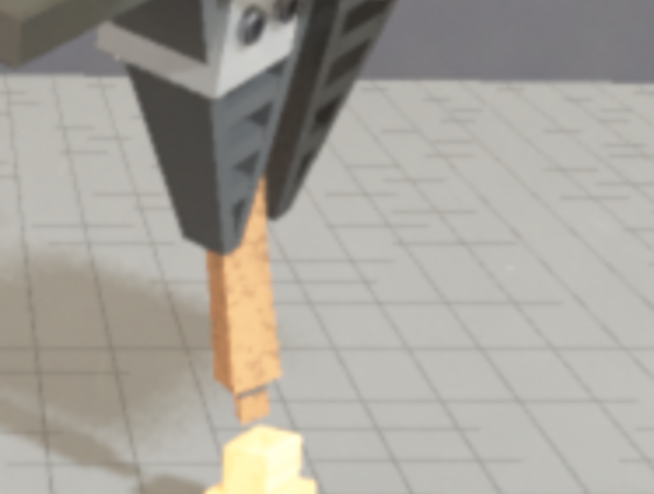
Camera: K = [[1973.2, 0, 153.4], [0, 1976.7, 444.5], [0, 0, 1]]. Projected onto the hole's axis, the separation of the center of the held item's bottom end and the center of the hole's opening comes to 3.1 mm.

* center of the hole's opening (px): (263, 439)
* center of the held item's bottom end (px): (251, 416)
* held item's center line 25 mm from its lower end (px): (238, 265)
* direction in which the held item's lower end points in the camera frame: [0.10, 0.83, 0.55]
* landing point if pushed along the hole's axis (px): (250, 435)
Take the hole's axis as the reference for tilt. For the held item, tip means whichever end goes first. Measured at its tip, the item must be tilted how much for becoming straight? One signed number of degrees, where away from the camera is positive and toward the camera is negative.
-13°
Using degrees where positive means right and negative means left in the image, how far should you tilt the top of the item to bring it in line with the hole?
7°
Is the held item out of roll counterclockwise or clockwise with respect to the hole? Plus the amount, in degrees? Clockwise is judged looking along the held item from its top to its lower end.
Unclear from this view: somewhere between 44 deg clockwise and 7 deg counterclockwise. A closer look or another angle would help.
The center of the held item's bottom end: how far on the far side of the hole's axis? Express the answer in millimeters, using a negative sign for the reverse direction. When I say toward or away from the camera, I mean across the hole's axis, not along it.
1.2
